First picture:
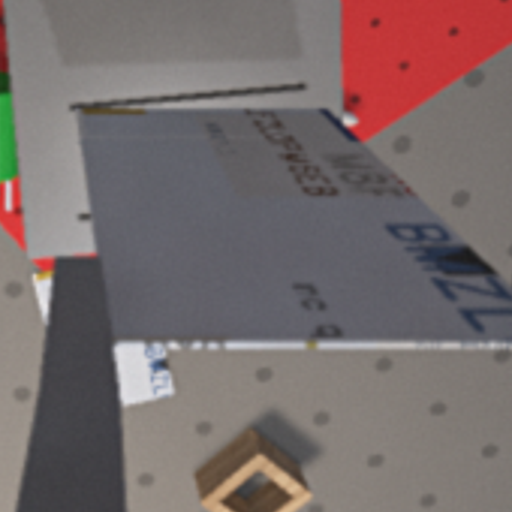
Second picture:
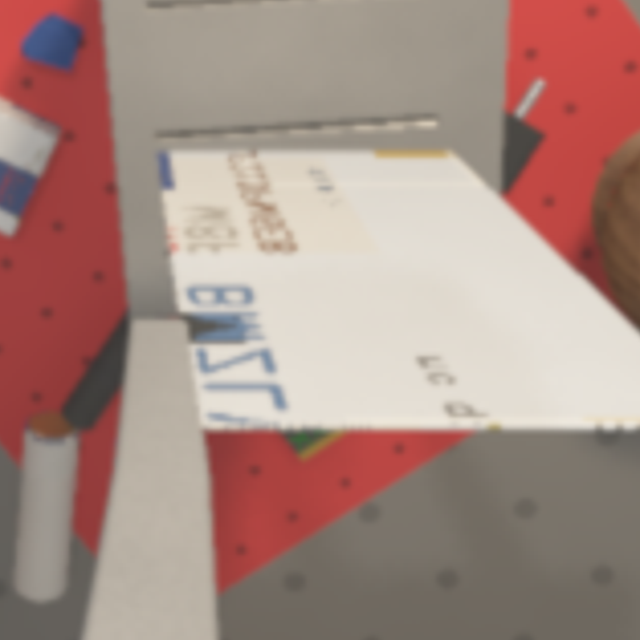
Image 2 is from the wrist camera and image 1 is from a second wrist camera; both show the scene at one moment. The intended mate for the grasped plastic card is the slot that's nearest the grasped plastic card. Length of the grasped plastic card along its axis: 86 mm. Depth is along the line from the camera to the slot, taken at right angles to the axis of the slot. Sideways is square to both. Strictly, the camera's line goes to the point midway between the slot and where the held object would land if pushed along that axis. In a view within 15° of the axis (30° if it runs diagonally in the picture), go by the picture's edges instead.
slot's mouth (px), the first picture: [189, 96]
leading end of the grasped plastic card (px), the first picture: [201, 110]
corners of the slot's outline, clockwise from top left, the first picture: [75, 103], [301, 83], [301, 88], [76, 108]
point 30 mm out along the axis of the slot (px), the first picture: [221, 132]
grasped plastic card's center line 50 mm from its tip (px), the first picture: [260, 212]
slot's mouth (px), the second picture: [294, 128]
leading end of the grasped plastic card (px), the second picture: [303, 153]
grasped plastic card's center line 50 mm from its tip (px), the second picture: [372, 271]
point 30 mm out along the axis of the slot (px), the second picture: [319, 194]
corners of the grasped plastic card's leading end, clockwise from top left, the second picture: [164, 150], [442, 150], [442, 155], [164, 155]
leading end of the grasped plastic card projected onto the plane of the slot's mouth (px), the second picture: [293, 128]
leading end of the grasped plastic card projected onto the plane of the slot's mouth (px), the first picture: [189, 96]
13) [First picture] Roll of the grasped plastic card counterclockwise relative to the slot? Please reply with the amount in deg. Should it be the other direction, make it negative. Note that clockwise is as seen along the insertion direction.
-5
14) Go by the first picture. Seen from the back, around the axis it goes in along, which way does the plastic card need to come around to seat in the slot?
Counterclockwise
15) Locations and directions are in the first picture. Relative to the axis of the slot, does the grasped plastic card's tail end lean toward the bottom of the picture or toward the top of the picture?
down
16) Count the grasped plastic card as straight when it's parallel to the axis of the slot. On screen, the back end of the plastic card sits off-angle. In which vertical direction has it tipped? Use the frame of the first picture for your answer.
Down
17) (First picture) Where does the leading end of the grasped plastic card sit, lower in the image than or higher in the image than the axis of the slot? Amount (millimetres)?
0 mm
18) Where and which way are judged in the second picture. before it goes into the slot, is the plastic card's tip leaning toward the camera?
no
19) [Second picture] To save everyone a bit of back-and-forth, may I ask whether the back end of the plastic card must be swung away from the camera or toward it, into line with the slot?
Away
